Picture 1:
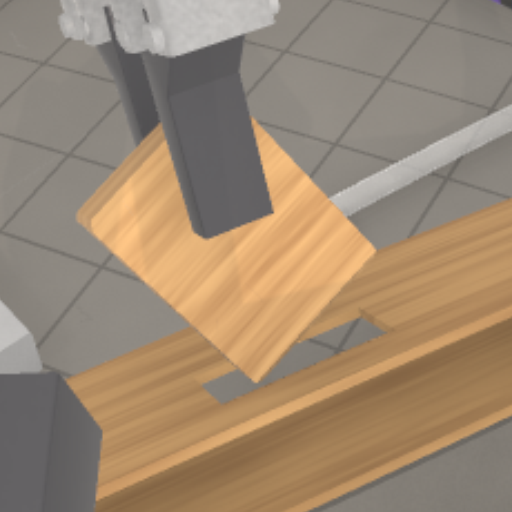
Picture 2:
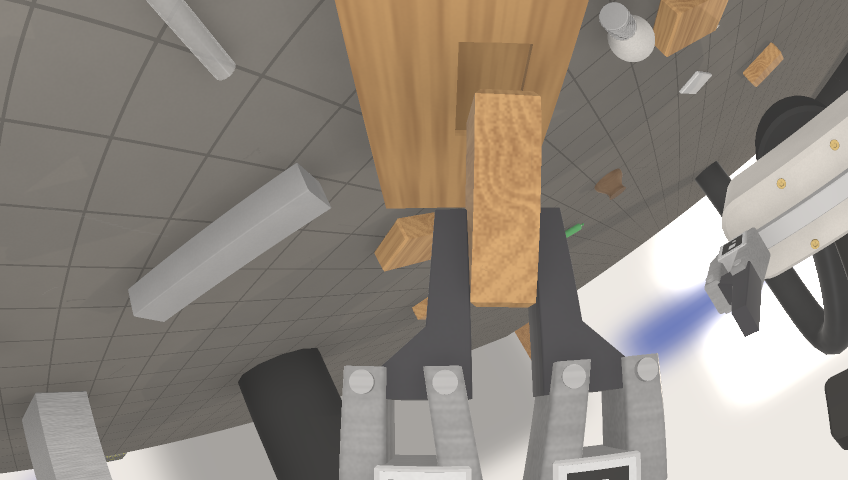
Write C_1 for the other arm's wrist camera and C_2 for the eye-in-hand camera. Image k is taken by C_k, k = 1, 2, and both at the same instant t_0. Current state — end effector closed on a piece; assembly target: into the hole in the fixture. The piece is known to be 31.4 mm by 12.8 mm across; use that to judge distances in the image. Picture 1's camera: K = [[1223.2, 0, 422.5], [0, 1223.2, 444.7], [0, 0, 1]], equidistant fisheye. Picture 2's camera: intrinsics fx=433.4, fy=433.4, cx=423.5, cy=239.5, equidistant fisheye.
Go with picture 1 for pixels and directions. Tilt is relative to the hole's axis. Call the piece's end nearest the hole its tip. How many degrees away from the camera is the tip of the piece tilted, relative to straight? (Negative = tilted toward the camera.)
6.6°

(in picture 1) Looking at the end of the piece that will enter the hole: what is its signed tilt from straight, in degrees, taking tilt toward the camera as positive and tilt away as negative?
-6.6°

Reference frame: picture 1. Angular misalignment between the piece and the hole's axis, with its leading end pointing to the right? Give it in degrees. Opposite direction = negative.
26.6

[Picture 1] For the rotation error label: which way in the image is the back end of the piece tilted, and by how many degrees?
Left, 26.6°

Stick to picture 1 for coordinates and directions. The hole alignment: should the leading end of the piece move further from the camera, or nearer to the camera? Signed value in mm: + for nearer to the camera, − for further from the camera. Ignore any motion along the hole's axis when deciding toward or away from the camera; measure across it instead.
0

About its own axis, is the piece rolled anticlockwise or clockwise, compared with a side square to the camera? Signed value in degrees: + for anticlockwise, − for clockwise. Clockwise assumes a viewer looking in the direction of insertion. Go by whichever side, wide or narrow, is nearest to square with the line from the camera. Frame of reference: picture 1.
6.2

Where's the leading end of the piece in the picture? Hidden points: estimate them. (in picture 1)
(306, 312)

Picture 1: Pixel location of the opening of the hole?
(293, 353)

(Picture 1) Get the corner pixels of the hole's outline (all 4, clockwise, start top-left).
(193, 377), (358, 307), (396, 330), (222, 405)

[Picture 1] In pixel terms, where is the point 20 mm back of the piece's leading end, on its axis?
(232, 238)

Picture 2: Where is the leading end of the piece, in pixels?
(498, 105)

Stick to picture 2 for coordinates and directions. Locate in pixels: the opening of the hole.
(489, 94)

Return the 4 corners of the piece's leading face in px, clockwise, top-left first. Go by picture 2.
(480, 88), (533, 91), (511, 118), (471, 117)

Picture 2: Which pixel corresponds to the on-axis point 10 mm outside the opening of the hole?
(493, 127)

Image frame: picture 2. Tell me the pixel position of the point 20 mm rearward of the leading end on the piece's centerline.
(497, 193)

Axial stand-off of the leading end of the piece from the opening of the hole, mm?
7 mm

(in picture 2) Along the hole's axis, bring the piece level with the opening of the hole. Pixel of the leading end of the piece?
(495, 83)

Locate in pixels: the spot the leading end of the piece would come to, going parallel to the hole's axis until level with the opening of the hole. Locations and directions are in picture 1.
(316, 346)

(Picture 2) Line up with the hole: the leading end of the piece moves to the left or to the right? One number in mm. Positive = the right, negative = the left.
-2
